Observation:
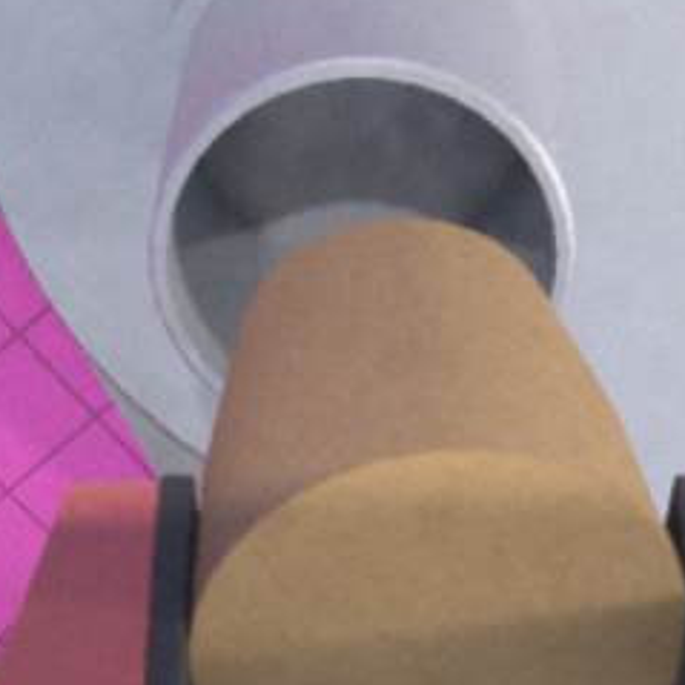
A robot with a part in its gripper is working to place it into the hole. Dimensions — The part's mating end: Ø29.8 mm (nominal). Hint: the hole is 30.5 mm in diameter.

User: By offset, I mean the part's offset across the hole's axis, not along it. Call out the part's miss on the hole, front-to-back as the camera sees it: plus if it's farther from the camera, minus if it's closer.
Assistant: +4.2 mm
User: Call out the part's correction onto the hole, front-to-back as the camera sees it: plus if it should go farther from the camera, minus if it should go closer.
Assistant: -4.2 mm
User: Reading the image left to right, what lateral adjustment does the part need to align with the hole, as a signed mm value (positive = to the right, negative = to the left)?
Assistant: -2.4 mm
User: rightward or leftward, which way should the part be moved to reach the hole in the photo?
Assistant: leftward
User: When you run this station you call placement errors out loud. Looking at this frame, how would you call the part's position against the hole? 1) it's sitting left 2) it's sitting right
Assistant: 2
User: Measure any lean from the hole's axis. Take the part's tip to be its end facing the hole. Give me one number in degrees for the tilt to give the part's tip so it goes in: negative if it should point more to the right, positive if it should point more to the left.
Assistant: -4°
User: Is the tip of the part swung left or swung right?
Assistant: It's swung left.
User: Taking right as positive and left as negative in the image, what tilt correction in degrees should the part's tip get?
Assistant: 4°
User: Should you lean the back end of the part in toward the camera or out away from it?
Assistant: toward
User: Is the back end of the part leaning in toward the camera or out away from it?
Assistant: away
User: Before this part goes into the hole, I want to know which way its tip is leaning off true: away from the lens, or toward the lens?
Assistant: Toward the lens
